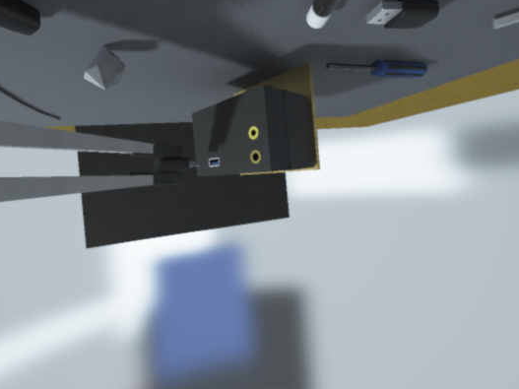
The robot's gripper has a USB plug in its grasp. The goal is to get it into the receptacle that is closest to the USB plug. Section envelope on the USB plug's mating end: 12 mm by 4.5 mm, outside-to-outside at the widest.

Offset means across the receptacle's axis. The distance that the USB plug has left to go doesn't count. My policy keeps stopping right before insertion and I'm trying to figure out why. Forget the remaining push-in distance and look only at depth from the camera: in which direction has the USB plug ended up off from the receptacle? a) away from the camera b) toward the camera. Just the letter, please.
a
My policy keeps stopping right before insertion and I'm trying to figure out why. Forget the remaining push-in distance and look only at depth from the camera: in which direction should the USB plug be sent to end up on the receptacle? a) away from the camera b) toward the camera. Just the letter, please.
b
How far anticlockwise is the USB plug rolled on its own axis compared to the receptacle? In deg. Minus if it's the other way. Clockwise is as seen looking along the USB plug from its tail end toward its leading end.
-3
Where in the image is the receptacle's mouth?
(214, 162)
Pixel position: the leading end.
(197, 163)
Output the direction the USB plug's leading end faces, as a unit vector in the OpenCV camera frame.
[0.70, -0.07, 0.72]
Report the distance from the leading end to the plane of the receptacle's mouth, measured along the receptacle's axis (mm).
12.2 mm
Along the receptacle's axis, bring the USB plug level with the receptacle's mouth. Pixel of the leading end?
(208, 162)
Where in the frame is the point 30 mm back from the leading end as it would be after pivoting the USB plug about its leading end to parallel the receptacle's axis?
(163, 165)
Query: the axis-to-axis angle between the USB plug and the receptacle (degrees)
1 degree
